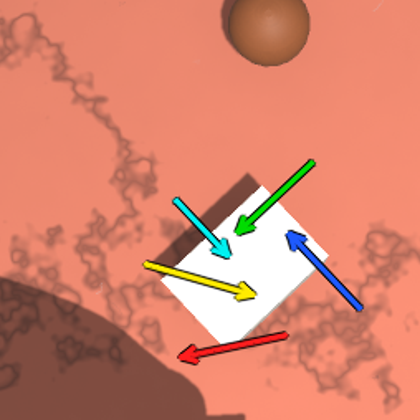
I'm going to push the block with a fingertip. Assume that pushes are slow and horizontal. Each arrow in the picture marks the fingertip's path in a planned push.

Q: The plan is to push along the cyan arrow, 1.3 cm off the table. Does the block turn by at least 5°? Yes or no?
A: No
